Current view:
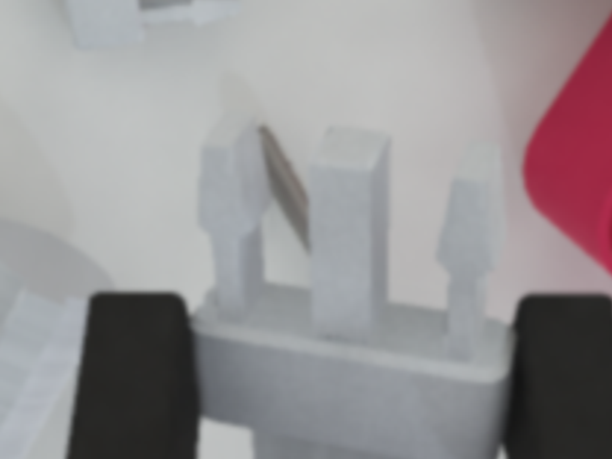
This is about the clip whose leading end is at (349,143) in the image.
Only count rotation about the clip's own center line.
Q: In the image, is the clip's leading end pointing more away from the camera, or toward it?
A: Toward
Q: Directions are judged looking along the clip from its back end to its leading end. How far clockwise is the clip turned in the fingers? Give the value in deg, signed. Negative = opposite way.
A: -15
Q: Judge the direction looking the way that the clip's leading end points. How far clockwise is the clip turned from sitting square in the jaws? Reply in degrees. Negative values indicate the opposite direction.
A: -15
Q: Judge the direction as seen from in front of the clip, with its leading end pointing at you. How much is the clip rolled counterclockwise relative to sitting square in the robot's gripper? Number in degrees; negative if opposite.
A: -15
